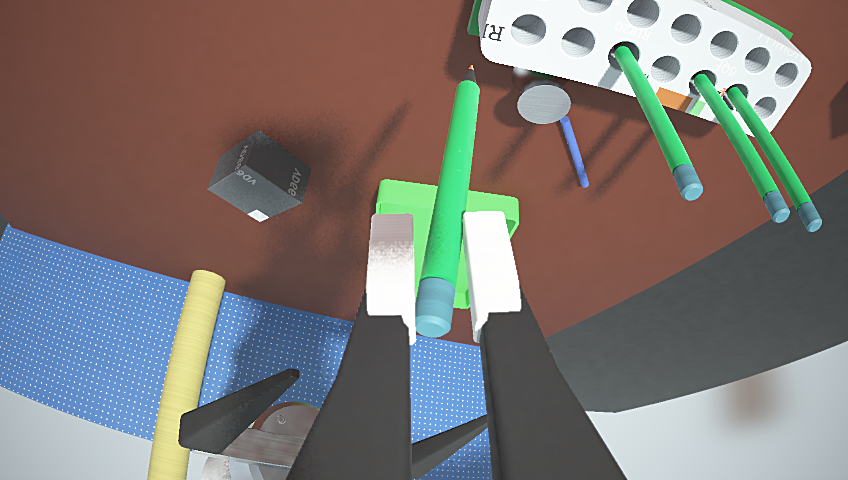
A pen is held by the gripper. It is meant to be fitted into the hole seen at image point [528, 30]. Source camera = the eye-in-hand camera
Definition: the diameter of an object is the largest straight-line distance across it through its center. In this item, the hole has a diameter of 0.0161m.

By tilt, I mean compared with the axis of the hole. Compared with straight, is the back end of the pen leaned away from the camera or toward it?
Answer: Toward the camera
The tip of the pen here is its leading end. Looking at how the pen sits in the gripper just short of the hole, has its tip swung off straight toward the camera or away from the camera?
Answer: Its tip has swung 4° away from the camera.
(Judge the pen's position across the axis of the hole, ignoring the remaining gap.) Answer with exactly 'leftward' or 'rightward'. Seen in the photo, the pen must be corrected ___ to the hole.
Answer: rightward
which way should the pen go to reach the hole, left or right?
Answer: right
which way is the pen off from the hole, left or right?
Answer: left
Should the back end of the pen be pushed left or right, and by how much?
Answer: Right, 5°
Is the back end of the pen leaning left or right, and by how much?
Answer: Left, 5°
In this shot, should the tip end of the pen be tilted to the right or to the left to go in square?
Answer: It should be tilted to the left.
